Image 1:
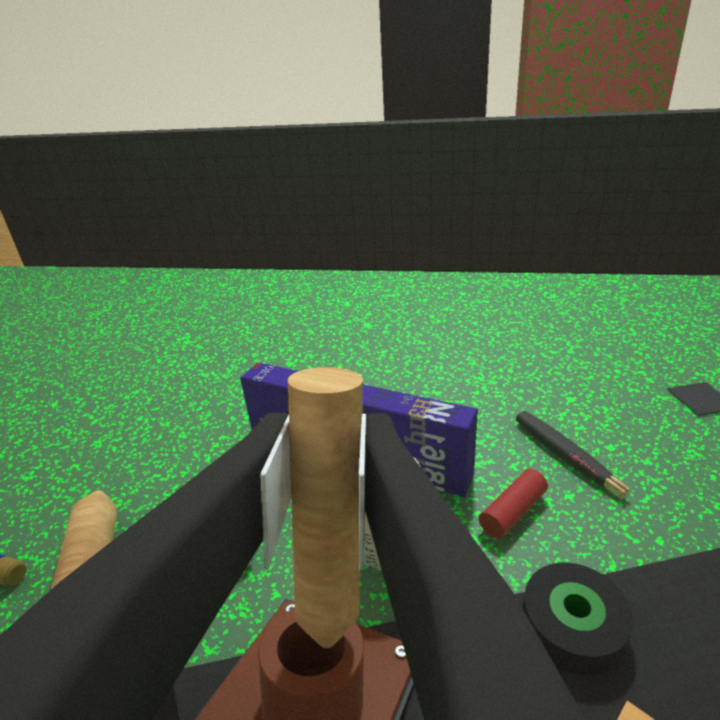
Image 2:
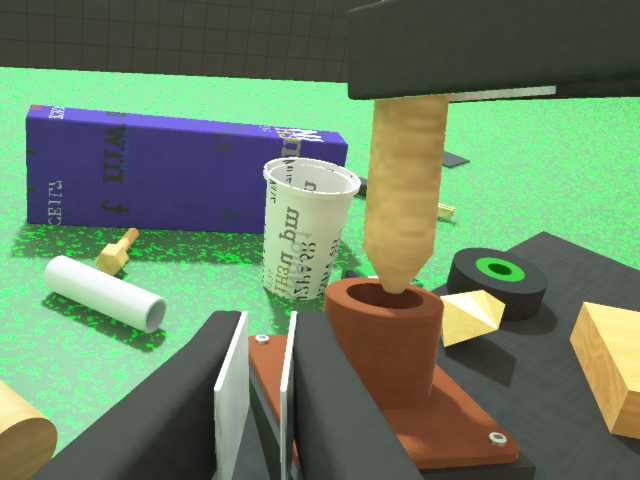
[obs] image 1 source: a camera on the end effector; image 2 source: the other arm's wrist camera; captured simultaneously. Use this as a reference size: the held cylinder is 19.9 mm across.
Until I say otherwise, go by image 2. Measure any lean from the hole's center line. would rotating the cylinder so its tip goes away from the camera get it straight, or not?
yes

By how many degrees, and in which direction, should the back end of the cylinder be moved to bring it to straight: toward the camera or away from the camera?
2°, toward the camera

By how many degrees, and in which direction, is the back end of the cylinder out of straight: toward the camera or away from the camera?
2°, away from the camera

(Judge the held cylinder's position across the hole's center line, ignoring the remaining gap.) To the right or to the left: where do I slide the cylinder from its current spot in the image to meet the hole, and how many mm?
To the left, 2.3 mm

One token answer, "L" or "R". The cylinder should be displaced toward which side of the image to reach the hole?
L

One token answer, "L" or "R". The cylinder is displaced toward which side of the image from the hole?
R

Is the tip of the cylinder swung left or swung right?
It's swung right.

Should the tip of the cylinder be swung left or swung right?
It should be swung left.

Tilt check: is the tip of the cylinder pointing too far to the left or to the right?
right

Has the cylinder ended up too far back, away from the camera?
Yes

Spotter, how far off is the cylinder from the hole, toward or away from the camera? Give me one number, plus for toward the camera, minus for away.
-4.4 mm
